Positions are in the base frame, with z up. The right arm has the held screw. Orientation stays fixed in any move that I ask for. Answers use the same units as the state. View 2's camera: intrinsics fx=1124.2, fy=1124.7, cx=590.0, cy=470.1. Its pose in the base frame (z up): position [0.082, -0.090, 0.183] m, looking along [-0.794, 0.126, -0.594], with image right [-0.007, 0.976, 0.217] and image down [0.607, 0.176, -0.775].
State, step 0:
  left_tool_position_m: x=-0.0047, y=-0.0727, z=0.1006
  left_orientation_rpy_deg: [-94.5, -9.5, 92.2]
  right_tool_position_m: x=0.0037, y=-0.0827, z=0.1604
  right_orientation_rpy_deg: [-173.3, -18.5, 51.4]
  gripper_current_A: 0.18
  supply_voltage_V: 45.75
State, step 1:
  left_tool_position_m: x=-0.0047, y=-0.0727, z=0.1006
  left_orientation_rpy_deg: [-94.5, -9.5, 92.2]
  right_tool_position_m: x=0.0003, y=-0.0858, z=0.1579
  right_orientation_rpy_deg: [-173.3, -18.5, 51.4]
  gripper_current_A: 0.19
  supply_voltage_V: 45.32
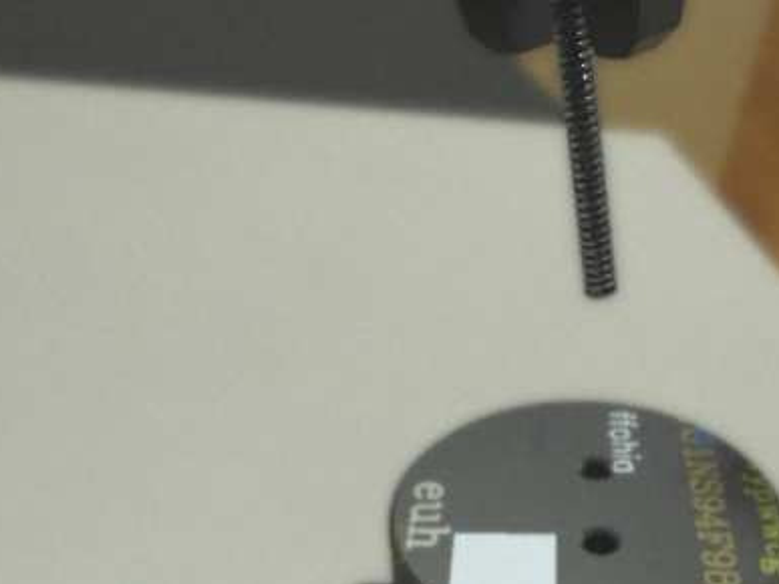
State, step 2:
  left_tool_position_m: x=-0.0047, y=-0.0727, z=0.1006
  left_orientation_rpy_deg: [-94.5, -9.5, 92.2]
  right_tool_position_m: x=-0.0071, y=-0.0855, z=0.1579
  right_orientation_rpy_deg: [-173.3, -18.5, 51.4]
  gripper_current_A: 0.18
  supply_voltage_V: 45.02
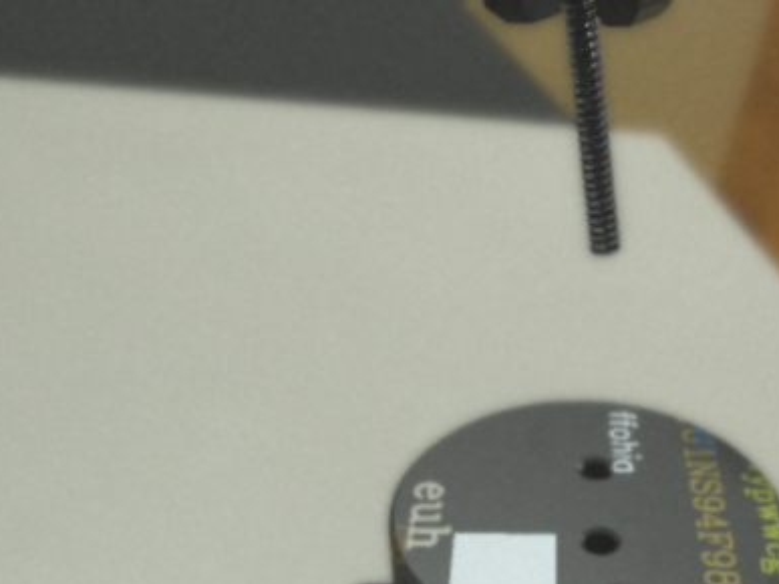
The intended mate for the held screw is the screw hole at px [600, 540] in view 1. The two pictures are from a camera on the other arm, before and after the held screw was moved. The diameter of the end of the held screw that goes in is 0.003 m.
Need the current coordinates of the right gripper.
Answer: x=-0.0071, y=-0.0855, z=0.1579
